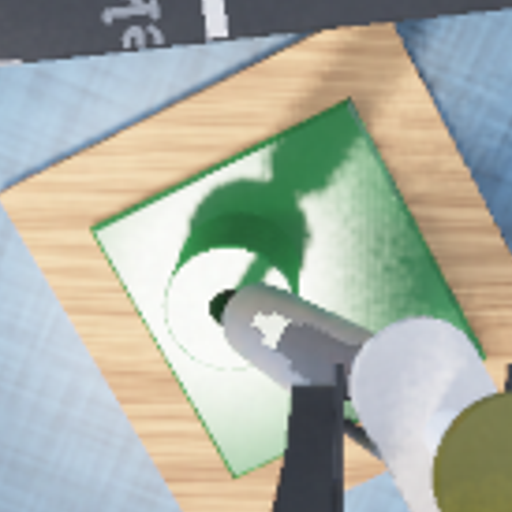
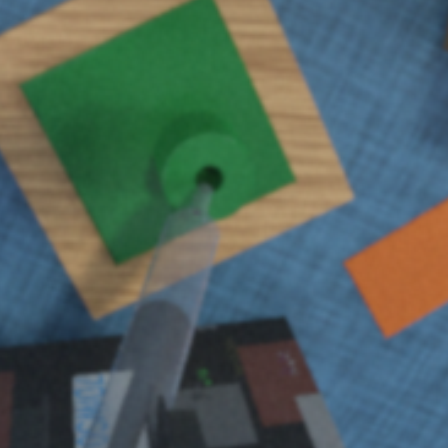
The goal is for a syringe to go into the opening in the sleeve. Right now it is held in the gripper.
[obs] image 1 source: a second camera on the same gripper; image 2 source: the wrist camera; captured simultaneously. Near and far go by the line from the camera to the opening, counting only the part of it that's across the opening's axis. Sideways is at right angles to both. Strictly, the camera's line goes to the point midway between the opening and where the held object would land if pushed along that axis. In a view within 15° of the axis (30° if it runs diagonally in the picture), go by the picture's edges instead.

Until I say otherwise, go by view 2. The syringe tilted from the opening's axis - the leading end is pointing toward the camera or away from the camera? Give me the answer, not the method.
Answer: Toward
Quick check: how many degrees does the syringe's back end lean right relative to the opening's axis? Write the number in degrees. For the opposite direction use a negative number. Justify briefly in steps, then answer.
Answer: Leading end at (204, 190)
50 mm back along its center line: (151, 357)
If it were straight, that would be at (252, 305)
The difference has a component of 114.3 px left
At about 6.78 px/mm, that's 114.3 / 6.78 = 16.9 mm
Its back end leans asin(16.9 / 50) = 20° that way, so its leading end points right
So: -20
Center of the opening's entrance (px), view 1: (229, 309)
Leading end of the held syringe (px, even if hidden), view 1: (236, 307)
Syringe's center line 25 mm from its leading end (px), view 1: (280, 333)
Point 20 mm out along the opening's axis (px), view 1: (216, 363)
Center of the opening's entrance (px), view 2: (209, 179)
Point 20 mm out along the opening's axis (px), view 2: (225, 216)
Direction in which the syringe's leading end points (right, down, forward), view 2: [0.28, -0.54, 0.80]
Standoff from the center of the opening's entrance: 2.8 mm
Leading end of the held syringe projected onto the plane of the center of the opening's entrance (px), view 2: (202, 185)
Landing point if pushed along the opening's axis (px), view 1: (238, 300)
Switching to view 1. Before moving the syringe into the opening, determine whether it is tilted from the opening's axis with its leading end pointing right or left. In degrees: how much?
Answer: 13° left
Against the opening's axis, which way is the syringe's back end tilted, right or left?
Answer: Right
